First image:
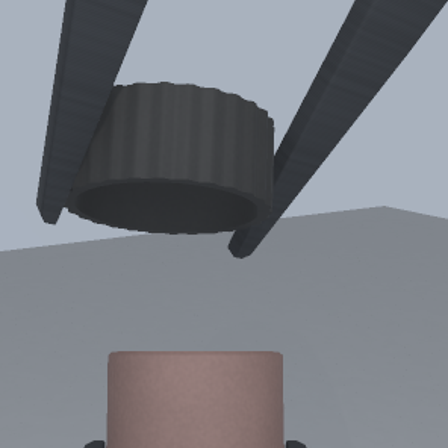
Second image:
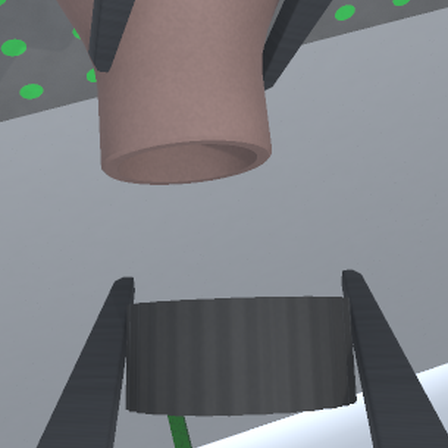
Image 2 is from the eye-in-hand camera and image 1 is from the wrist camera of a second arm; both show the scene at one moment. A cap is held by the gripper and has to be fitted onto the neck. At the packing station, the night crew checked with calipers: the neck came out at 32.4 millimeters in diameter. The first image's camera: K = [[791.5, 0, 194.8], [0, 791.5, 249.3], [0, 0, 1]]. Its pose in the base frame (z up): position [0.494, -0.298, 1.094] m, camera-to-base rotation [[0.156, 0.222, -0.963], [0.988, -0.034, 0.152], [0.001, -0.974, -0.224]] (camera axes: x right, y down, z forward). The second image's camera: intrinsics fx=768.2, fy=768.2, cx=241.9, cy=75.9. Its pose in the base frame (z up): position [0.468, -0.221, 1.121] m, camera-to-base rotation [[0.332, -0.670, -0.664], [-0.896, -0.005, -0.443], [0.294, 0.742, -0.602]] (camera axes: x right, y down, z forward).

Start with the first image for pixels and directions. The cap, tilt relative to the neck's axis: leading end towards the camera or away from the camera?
towards
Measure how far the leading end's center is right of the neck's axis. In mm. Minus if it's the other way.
-5.3
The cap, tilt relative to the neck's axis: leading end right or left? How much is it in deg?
2.5° left
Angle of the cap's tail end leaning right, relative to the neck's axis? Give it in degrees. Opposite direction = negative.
2.5
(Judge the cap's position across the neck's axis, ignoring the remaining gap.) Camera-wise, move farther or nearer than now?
Farther
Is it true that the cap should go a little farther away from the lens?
Yes
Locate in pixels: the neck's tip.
(195, 351)
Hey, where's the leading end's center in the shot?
(166, 209)
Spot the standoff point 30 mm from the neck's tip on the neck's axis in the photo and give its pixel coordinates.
(195, 193)
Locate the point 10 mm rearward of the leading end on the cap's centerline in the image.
(169, 158)
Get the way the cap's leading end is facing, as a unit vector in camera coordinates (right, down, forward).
[-0.04, 0.98, -0.21]
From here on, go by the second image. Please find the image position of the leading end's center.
(238, 302)
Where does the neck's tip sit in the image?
(187, 164)
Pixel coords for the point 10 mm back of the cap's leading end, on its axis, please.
(240, 362)
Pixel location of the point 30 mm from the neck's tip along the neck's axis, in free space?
(202, 330)
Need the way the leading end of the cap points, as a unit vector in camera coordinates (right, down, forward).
[-0.03, -0.95, 0.32]
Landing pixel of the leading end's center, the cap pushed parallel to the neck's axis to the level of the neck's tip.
(223, 159)
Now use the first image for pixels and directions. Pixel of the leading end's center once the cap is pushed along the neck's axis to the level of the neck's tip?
(166, 351)
